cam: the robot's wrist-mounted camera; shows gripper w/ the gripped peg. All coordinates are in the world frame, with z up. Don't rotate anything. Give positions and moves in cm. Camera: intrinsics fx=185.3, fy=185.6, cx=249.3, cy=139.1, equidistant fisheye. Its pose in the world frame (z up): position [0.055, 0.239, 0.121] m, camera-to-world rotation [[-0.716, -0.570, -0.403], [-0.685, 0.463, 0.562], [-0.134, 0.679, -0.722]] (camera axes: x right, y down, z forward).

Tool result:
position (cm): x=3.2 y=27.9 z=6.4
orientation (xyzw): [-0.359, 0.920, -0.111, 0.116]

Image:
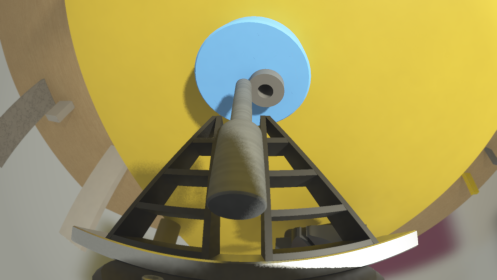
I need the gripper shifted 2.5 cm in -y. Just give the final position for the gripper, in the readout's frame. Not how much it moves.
x=3.2 y=25.4 z=6.4
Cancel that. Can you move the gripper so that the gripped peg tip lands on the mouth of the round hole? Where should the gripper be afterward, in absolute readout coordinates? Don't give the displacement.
x=2.1 y=27.4 z=6.1
